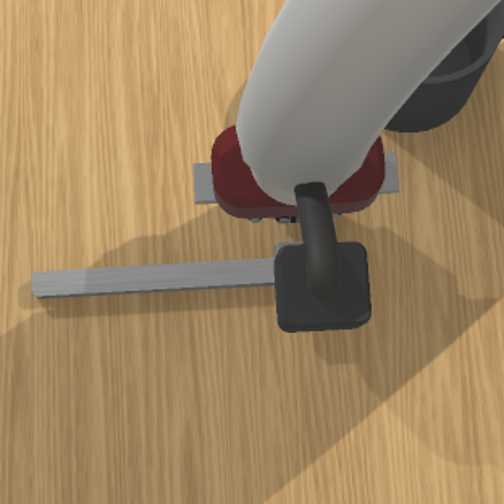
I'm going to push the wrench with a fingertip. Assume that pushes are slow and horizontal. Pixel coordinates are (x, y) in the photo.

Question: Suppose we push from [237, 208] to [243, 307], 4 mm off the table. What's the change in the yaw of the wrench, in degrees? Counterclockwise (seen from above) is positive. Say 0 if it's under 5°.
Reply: -23
